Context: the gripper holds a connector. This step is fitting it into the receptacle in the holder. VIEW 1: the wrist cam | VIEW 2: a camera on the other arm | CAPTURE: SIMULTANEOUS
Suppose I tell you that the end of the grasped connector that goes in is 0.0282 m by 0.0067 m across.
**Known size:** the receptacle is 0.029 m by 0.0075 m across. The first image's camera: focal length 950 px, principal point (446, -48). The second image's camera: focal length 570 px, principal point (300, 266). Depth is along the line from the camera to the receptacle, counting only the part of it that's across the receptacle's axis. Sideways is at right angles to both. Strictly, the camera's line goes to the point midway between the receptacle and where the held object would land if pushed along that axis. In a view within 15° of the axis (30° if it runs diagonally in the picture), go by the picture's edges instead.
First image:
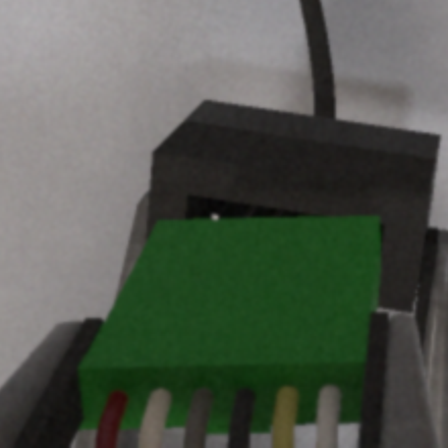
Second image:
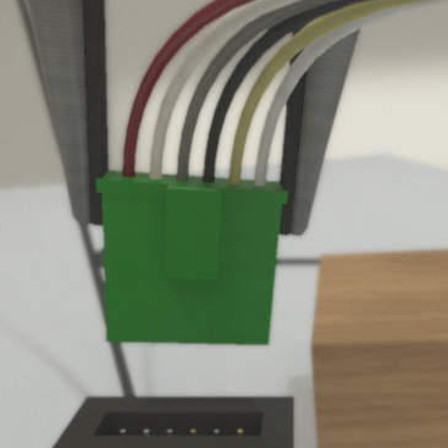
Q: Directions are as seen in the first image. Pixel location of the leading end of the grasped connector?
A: (271, 240)
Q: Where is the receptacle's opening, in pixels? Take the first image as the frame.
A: (282, 233)
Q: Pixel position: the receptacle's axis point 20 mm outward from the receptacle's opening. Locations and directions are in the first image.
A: (243, 308)
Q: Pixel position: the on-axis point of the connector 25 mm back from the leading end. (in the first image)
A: (232, 371)
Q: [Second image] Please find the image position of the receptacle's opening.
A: (180, 423)
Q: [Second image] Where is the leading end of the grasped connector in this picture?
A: (190, 335)
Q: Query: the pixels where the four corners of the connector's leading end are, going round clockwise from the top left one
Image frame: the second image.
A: (112, 324), (266, 328), (268, 346), (105, 343)
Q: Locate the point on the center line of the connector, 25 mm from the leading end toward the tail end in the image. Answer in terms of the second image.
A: (194, 202)
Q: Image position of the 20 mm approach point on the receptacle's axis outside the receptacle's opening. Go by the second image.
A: (173, 320)
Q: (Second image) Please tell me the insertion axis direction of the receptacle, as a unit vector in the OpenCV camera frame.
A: [0.00, 0.95, 0.31]
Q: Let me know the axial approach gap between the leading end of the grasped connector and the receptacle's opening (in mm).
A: 14.2 mm
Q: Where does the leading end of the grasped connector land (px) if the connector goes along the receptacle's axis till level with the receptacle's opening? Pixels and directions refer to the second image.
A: (194, 404)
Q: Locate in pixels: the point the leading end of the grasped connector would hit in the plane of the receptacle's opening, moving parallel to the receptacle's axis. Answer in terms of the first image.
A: (296, 193)
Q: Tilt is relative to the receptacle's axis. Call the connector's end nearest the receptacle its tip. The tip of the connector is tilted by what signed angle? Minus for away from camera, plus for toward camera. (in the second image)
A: -5°
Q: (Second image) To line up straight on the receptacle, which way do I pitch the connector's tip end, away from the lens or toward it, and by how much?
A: Toward the lens, 5°
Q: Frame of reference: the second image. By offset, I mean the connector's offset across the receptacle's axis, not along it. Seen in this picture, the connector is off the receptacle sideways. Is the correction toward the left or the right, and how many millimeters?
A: Toward the left, 2.7 mm
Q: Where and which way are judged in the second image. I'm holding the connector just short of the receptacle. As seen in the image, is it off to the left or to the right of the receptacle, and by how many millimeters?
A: To the right, 2.7 mm
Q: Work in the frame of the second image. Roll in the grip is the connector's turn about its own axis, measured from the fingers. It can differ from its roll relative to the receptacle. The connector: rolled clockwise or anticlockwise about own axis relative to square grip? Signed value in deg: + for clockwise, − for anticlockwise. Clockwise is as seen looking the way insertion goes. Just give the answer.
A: 0
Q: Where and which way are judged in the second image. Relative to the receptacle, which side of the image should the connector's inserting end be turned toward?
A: Right
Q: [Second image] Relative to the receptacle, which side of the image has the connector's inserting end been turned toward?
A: Left
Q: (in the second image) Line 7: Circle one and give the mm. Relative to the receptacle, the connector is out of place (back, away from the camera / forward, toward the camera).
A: Back, away from the camera, 6.0 mm
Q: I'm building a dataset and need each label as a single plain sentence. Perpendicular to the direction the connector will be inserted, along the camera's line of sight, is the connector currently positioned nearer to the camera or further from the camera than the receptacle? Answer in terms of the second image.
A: It is positioned further from the camera.
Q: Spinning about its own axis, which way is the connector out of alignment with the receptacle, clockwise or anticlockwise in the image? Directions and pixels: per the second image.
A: It's out anticlockwise.
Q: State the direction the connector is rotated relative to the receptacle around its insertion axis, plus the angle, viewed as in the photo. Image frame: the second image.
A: counterclockwise, 8°
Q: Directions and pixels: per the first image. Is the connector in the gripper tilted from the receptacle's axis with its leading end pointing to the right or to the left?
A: left
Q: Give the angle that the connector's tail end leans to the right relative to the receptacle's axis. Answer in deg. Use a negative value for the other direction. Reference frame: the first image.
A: 7
